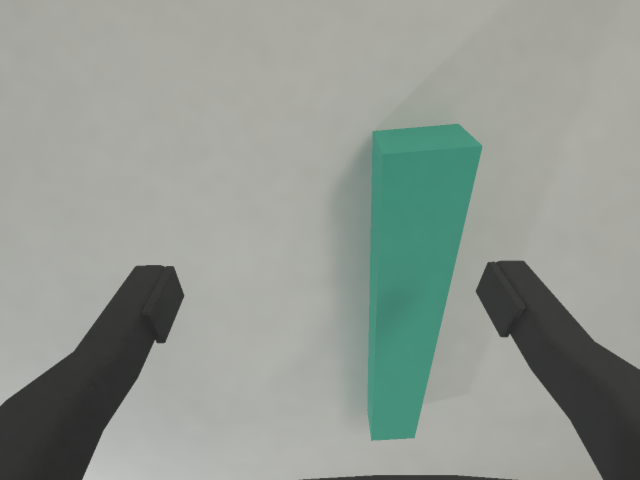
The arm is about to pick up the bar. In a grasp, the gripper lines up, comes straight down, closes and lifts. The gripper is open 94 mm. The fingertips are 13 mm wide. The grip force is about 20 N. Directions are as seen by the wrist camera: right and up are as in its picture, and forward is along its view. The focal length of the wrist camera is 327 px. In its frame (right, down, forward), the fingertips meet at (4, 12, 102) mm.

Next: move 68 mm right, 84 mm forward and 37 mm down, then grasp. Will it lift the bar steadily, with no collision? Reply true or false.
true

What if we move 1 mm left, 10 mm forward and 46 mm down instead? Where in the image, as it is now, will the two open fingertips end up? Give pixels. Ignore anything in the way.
(189, 410) and (461, 404)

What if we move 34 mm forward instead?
(215, 270) and (440, 267)
